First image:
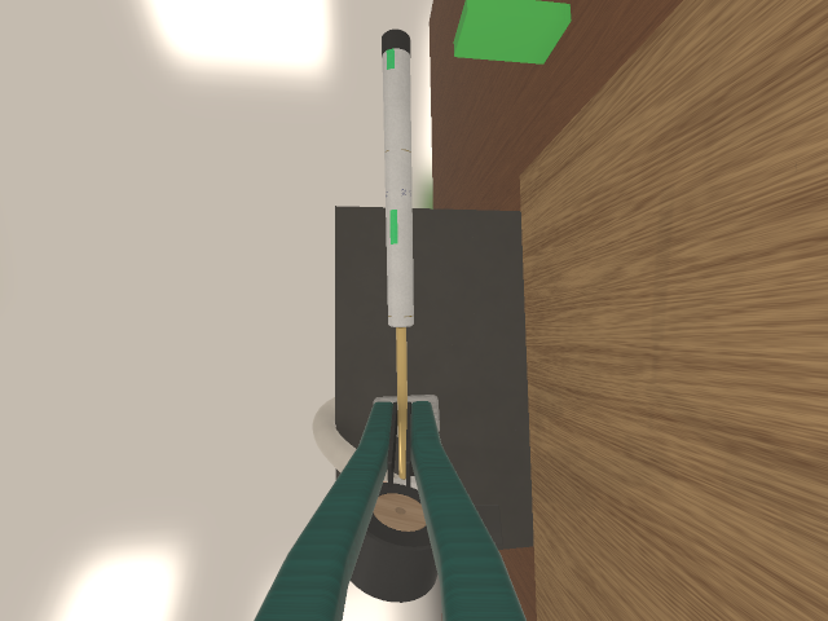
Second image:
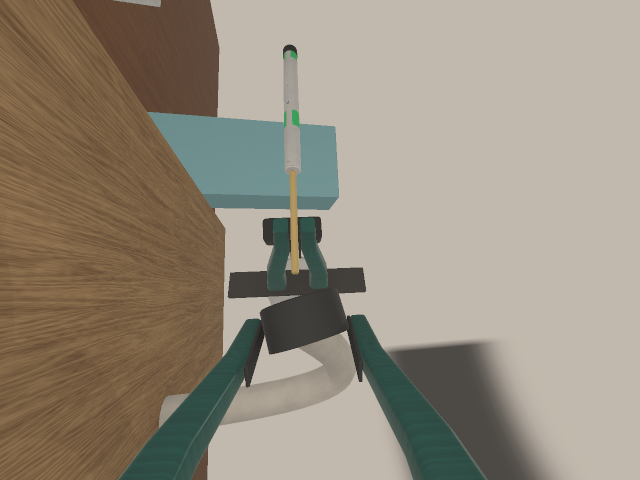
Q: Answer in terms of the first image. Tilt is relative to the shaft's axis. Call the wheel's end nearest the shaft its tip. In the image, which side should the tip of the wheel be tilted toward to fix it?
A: Left
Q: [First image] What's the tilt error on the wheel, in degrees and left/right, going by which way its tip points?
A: 14° right
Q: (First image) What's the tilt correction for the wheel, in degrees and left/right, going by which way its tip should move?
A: 14° left
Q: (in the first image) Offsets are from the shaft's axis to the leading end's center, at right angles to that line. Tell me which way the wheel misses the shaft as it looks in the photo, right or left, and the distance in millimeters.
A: Left, 2 millimeters
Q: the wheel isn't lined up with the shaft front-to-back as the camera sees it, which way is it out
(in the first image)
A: forward, toward the camera
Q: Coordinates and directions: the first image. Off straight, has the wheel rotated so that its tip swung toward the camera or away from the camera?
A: Away from the camera
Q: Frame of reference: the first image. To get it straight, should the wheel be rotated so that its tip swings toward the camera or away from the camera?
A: Toward the camera
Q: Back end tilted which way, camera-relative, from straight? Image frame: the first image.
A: Toward the camera.
